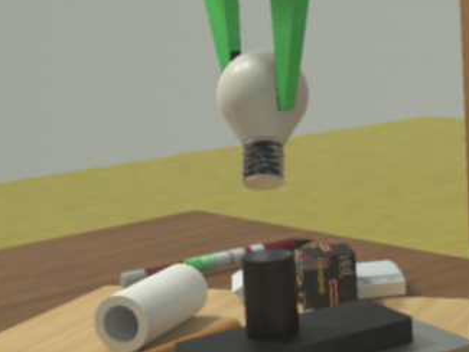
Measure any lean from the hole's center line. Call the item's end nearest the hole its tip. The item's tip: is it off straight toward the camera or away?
Toward, by 29°.

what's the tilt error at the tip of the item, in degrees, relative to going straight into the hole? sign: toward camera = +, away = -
+29°

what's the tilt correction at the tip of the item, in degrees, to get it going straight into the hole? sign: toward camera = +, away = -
-29°

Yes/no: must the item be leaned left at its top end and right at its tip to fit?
yes
